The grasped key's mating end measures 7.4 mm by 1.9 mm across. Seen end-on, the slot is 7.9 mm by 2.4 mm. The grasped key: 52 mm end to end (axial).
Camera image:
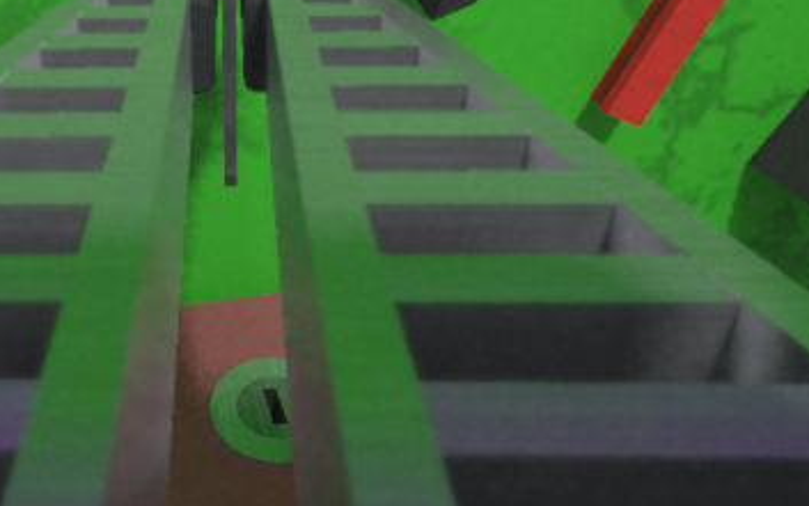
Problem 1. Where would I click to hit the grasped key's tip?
(231, 182)

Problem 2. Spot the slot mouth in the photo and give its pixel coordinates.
(274, 406)

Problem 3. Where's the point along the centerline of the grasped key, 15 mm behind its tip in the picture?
(230, 92)

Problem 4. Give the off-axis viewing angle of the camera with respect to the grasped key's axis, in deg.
57

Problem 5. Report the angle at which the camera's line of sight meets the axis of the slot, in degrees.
44

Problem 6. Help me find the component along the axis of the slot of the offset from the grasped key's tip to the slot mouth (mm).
48

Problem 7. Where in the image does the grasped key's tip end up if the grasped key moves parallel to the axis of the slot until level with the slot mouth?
(233, 428)

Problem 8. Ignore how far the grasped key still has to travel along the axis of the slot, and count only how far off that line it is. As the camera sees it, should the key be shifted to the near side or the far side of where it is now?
the far side

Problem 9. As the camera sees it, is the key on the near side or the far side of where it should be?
the near side

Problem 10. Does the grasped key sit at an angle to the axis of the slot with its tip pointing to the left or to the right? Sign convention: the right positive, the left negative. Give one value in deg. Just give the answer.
0

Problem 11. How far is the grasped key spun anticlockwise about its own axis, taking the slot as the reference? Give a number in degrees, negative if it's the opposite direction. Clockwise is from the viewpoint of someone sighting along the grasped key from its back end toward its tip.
-12

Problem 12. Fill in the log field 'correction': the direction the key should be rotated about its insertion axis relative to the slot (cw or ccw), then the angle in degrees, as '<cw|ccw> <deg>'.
ccw 12

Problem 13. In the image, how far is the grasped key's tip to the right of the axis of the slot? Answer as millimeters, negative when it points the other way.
-7

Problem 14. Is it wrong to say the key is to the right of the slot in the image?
Yes
